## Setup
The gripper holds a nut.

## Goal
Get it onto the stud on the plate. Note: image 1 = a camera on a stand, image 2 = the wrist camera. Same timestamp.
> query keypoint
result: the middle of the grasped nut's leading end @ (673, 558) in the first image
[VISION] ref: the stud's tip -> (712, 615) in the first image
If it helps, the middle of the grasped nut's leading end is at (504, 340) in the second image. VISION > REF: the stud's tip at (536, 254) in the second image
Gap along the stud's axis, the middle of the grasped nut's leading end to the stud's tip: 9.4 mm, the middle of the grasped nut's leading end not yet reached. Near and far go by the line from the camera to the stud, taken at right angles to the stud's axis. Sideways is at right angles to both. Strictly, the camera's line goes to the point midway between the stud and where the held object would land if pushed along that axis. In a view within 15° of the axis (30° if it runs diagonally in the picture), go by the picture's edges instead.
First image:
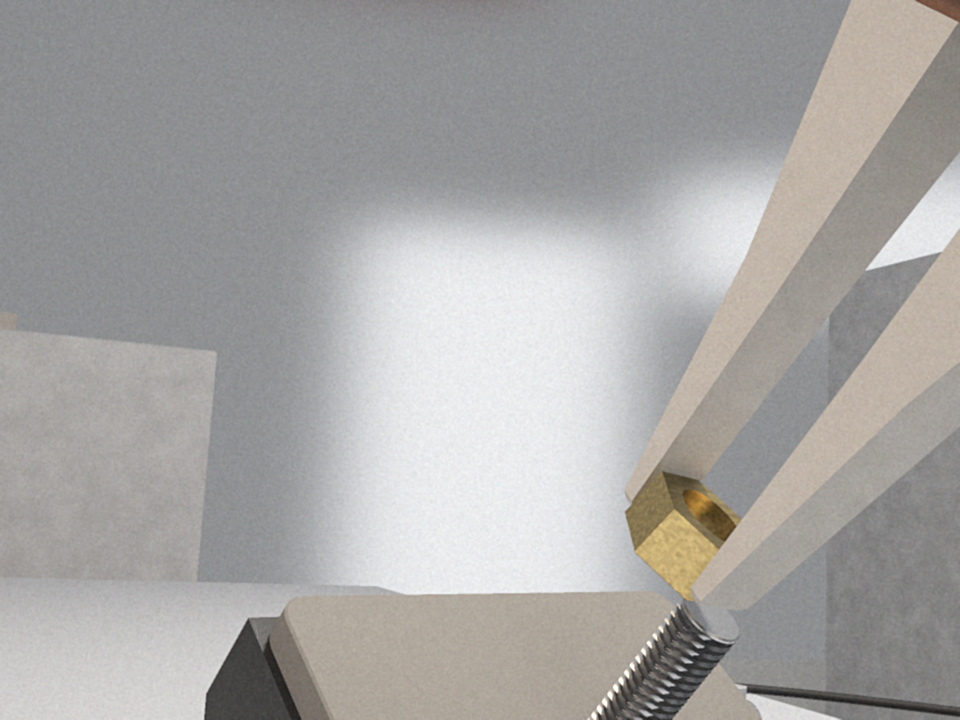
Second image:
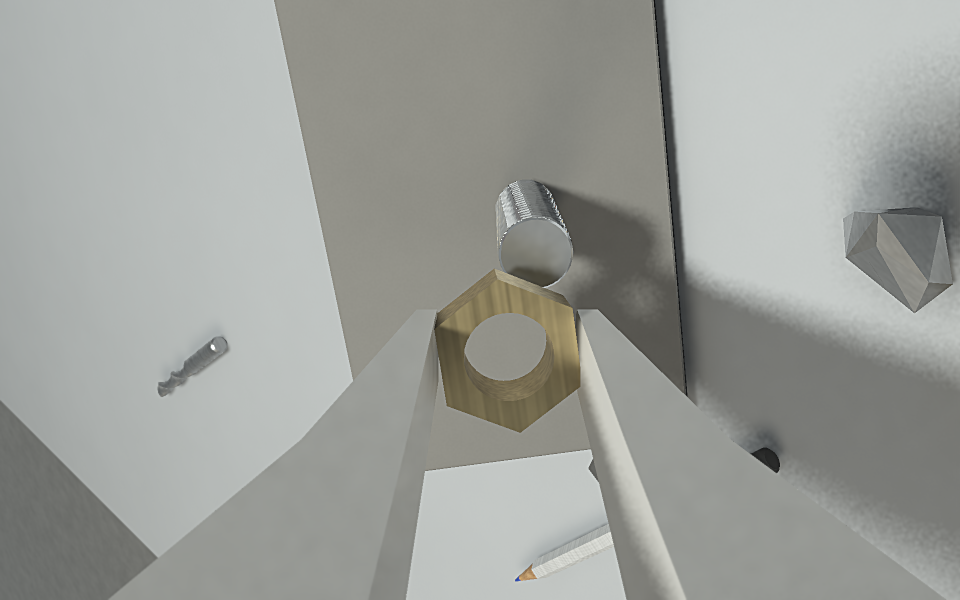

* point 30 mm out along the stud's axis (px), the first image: (787, 520)
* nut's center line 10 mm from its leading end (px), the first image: (702, 528)
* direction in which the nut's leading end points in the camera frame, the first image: [-0.58, 0.74, 0.35]
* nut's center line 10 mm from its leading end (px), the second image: (507, 352)
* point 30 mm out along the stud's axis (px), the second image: (545, 296)
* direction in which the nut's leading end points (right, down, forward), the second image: [-0.05, -0.18, 0.98]
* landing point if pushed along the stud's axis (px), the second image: (503, 325)
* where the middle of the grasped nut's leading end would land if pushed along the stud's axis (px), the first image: (650, 588)
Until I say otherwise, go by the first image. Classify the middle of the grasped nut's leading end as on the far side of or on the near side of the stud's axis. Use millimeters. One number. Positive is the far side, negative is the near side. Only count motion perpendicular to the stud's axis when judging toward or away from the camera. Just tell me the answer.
-9
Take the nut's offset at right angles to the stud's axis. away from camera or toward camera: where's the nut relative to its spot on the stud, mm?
toward camera, 9 mm
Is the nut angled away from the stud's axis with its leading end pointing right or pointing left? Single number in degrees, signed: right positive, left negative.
-6
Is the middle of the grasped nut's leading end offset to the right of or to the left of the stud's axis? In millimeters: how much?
left, 14 mm
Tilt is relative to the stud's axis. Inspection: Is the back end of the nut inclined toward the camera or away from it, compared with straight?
The back end is inclined 4° away from the camera.
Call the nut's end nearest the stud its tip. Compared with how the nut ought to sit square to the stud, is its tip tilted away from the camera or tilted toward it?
Toward it
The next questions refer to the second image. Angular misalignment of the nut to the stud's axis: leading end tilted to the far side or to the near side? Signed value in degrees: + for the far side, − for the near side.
6
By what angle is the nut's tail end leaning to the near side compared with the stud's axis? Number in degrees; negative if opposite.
6
